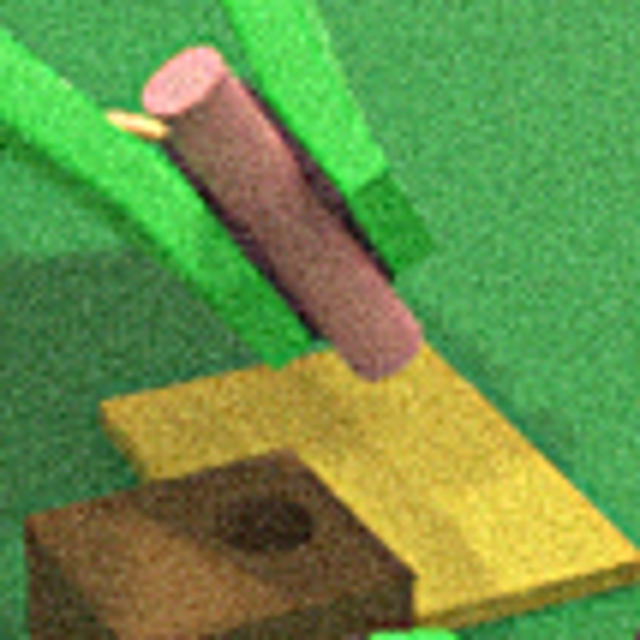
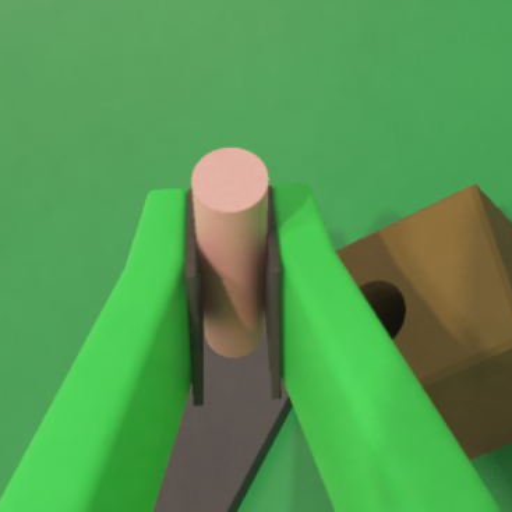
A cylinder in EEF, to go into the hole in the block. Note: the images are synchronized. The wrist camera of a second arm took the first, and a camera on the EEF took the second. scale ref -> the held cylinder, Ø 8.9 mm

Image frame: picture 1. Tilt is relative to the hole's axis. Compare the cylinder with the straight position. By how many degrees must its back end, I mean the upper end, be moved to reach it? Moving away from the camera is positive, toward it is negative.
+15°

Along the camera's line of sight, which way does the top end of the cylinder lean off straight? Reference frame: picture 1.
Toward the camera

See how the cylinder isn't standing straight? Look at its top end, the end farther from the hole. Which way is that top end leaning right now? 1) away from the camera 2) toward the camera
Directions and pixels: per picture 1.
2

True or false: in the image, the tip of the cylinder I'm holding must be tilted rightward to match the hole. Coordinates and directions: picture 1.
False

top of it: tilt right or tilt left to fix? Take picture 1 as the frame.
right

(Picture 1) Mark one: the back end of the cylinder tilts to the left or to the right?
left

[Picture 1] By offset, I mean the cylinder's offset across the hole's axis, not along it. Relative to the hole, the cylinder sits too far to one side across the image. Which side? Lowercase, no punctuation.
right

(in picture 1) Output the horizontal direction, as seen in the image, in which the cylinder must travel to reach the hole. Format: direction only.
left

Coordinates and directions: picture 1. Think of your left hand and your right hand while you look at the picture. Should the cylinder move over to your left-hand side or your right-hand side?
It should move over to the left-hand side.

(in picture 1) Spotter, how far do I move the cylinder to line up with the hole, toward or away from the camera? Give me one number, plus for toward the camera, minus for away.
+9.1 mm
